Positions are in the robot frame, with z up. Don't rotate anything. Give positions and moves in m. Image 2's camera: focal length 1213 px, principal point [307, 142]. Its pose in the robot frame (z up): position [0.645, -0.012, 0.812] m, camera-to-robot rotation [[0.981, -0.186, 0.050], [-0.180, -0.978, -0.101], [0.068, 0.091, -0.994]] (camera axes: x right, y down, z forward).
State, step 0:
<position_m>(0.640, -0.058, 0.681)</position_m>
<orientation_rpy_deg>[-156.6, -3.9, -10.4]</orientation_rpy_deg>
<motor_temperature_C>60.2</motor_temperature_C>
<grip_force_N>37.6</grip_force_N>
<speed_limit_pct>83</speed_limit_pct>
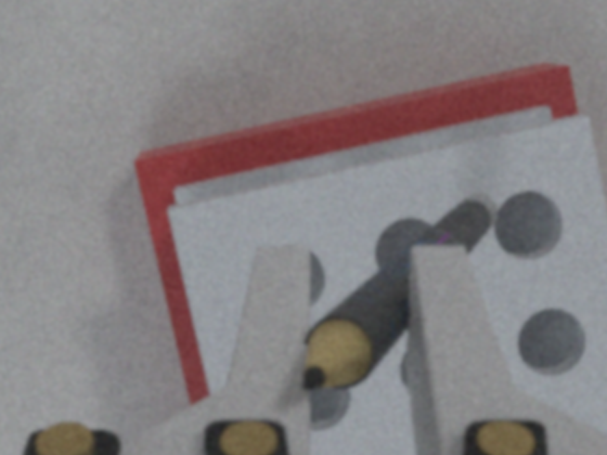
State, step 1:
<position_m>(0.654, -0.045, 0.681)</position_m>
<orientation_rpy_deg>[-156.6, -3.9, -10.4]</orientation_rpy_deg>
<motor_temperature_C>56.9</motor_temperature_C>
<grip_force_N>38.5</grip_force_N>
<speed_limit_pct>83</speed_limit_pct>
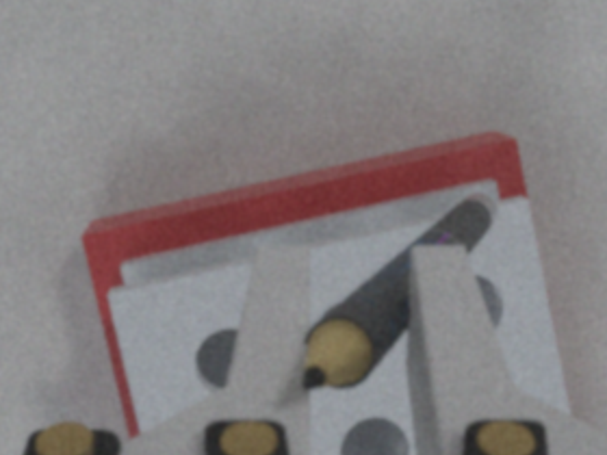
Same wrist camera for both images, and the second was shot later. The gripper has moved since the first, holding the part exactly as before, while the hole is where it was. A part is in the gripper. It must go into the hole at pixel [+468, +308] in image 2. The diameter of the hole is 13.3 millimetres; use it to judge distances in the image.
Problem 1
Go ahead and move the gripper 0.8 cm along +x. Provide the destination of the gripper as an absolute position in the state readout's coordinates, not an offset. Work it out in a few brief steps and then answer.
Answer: Now at (0.654, -0.045, 0.681)
Move by (0.008, 0.000, 0.000)
x: 0.654 + 0.008 = 0.662
y: -0.045 + 0.000 = -0.045
z: 0.681 + 0.000 = 0.681
So: (0.662, -0.045, 0.681)
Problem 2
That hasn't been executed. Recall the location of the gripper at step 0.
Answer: (0.640, -0.058, 0.681)
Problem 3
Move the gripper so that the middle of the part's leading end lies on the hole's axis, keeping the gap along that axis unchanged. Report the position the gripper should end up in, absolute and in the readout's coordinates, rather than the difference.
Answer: (0.650, -0.064, 0.681)
